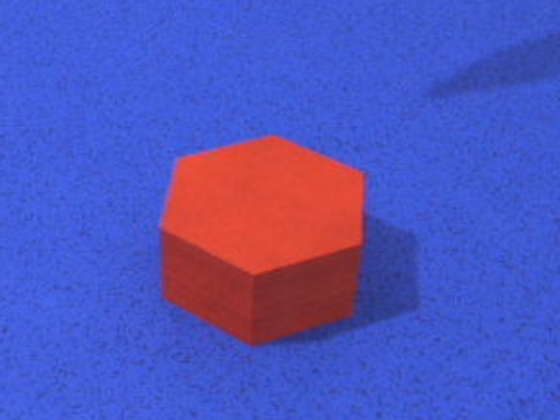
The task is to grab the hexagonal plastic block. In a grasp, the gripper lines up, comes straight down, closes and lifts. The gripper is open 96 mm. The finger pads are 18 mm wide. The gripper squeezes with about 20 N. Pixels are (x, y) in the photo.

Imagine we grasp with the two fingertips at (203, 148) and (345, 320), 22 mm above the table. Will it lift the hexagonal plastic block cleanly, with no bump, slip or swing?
Yes.
